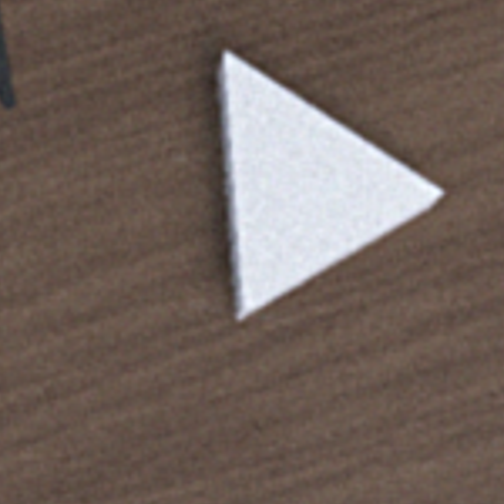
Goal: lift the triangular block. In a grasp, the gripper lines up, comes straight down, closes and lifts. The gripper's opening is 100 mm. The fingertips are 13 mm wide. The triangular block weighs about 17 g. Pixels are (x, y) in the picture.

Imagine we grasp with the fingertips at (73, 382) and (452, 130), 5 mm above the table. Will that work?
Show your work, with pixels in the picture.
Way in: clear.
The fingers overlap it by 10 mm from their tips.
Width at the pads: 45 mm
Once gripped, the pads press on it about 5° from head-on.
Weight: about 17 g
Center of mass: (298, 192), 7 mm horizontally from the middle of where it's gripped
The pads can hold that.
Answer: Yes.
